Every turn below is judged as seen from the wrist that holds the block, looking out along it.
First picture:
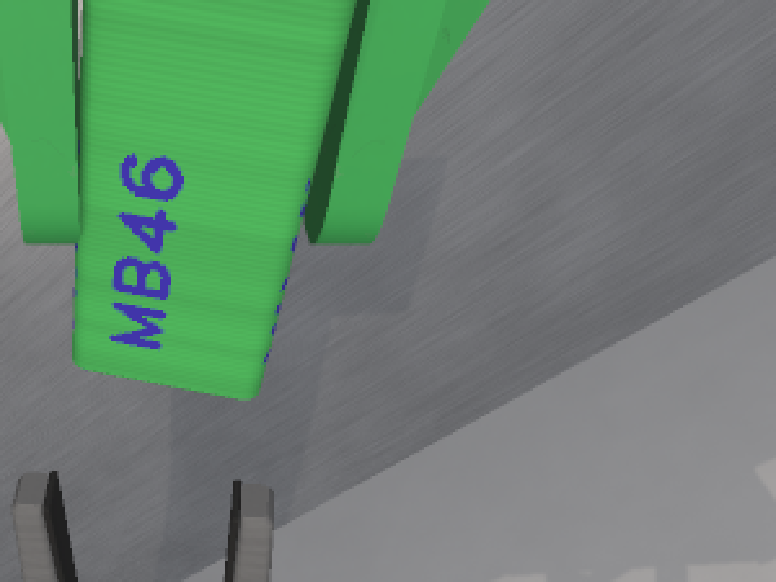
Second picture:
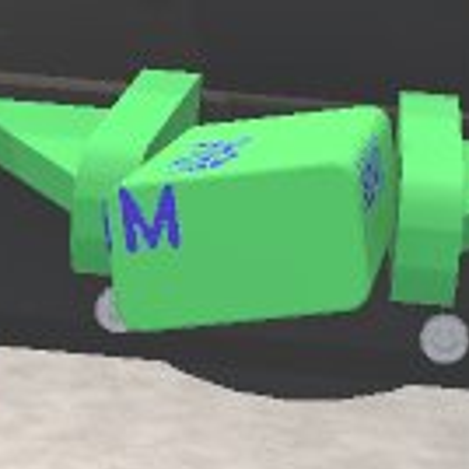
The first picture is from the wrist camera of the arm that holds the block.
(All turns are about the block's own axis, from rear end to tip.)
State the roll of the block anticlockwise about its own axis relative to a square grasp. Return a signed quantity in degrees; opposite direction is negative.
-12
